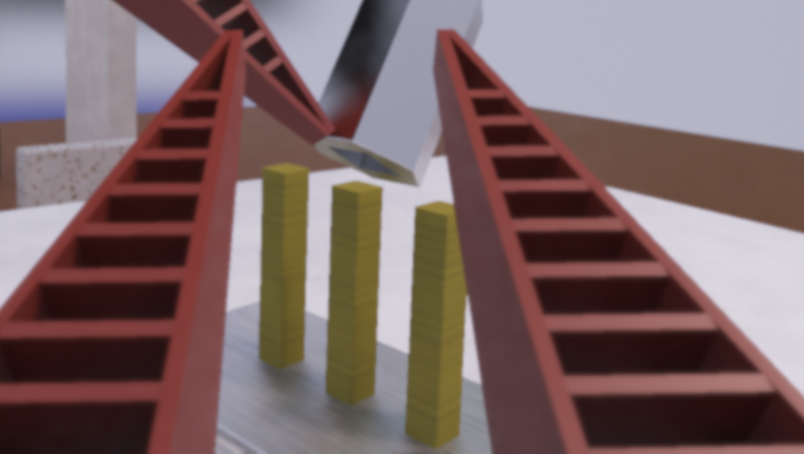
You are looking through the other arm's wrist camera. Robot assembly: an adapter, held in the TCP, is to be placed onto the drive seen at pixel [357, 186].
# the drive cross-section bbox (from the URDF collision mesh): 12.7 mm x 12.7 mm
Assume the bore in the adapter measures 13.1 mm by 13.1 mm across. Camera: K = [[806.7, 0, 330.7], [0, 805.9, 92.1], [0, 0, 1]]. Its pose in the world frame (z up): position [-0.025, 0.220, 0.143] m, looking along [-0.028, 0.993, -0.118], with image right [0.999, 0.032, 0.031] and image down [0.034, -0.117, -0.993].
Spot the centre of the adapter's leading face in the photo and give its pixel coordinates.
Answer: (363, 161)
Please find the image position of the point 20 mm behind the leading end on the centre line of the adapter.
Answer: (394, 84)
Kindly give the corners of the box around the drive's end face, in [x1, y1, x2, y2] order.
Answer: [330, 180, 384, 192]
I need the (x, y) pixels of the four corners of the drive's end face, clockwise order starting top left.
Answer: (330, 185), (356, 180), (384, 186), (358, 192)
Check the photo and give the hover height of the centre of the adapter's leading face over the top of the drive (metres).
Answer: 0.0254
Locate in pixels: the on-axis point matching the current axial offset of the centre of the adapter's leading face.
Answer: (360, 110)
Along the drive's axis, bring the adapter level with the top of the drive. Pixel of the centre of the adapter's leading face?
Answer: (359, 268)
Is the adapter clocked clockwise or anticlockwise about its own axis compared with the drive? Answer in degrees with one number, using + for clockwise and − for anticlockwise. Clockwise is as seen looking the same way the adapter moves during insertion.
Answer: 2.6
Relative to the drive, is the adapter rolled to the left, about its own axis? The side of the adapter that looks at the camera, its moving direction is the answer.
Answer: Yes
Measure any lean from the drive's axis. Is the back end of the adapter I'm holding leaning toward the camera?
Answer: No.
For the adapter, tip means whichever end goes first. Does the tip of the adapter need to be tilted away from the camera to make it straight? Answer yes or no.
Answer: yes
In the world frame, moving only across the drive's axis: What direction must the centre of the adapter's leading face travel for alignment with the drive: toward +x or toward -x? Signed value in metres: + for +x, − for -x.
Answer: -0.0005
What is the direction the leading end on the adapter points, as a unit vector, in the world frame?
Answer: [-0.34, -0.38, -0.86]
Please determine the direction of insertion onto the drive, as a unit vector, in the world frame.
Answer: [0.00, 0.00, -1.00]
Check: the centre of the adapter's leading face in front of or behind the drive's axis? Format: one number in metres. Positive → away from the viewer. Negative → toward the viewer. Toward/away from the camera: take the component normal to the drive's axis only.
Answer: -0.0825
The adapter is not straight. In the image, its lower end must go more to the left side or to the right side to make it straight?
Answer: right
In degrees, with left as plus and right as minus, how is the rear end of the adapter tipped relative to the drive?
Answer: -19.5°
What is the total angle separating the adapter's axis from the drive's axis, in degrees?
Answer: 30.7
